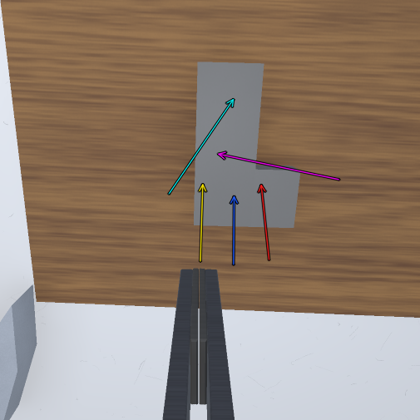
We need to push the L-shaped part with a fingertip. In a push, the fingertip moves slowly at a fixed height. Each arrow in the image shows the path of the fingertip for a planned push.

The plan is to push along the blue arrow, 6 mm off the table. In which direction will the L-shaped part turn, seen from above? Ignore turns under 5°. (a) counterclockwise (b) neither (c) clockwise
b
